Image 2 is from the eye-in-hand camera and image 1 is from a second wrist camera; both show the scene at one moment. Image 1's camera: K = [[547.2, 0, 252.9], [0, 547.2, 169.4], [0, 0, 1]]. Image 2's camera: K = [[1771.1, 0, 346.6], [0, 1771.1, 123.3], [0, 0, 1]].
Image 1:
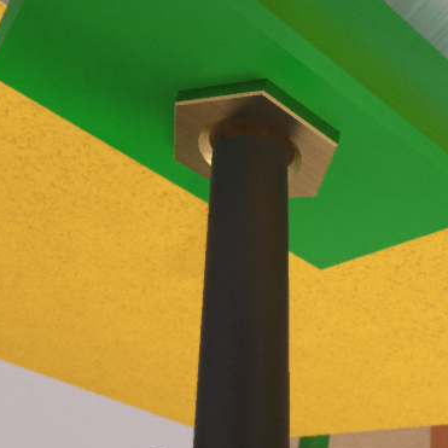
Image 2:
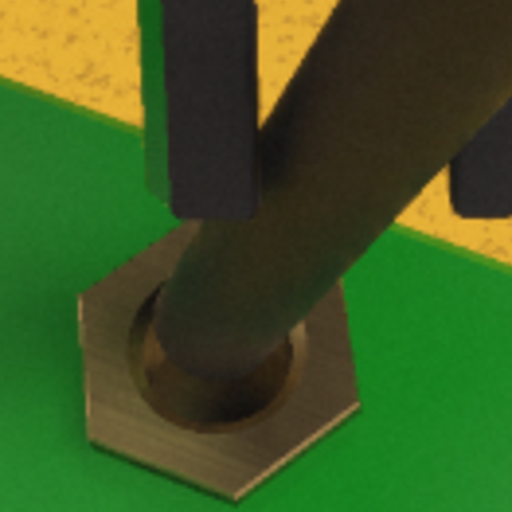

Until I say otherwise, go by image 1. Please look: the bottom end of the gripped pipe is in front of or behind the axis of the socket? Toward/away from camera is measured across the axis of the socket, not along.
in front

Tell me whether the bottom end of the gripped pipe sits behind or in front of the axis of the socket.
in front

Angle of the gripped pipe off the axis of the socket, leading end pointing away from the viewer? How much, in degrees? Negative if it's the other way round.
-7

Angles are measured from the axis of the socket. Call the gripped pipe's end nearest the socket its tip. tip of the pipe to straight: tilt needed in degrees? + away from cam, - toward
+7°
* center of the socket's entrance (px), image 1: [249, 153]
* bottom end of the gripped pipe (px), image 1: [250, 154]
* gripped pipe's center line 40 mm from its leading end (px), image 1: [242, 418]
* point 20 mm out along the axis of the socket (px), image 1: [219, 256]
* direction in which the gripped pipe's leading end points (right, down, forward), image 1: [0.02, -0.89, 0.45]
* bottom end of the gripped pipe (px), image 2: [215, 320]
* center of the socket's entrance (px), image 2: [217, 347]
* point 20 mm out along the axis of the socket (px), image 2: [208, 270]
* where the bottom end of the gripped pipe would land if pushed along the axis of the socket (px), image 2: [216, 326]
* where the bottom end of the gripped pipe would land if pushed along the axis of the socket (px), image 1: [252, 146]

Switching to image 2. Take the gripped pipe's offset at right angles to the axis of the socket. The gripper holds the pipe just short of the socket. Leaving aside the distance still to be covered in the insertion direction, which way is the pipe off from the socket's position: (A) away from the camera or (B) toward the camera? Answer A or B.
A
